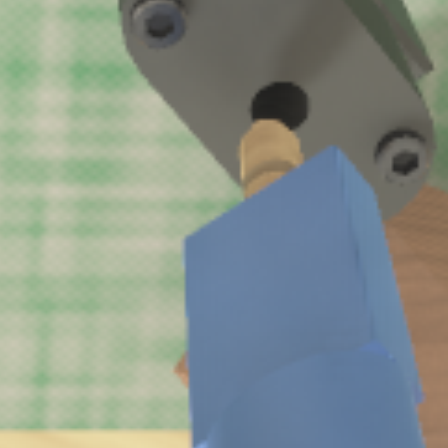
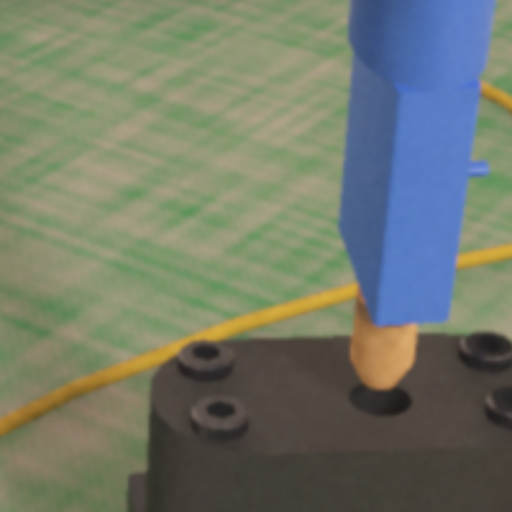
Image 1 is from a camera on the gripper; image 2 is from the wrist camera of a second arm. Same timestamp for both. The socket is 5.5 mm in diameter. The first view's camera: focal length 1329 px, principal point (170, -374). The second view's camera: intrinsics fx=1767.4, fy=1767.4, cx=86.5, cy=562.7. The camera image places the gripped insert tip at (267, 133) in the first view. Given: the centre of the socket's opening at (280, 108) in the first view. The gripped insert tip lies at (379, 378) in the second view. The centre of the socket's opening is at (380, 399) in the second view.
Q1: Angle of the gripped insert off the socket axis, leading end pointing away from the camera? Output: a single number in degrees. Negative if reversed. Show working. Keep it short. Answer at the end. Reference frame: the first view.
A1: If it were straight, the gripped insert would be seen about 37° from end-on
It's seen about 36° from end-on
Its rear end leans 37 - 36 = 1° closer to the camera, so its leading end points farther from the camera
So: 1

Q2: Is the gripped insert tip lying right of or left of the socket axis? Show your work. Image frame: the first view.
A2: Leading end at (267, 133), socket at (280, 108)
Gap along the axis ≈ 3.1 mm
Pushed straight in, it lands at (261, 111)
Its miss has a component of 18.7 px left
Scale that way ≈ 10.9 px/mm
Offset = 18.7 / 10.9 = 1.7 mm
So: Left

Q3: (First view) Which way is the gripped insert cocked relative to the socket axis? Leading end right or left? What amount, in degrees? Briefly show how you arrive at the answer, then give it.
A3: Leading end at (267, 133)
30 mm back along its center line: (305, 414)
If it were straight, that would be at (335, 413)
The difference has a component of 29.7 px left
At about 14.76 px/mm, that's 29.7 / 14.76 = 2.0 mm
Its rear end leans asin(2.0 / 30) = 4° that way, so its leading end points right
So: 4 degrees right
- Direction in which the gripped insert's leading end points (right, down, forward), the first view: [-0.02, -0.27, 0.96]
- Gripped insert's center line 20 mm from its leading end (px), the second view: (402, 171)
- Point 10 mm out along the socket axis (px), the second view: (394, 299)
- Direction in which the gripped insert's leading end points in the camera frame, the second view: [0.02, 0.74, 0.67]
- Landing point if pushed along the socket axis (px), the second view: (375, 408)

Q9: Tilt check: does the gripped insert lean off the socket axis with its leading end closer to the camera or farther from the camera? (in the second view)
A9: Farther
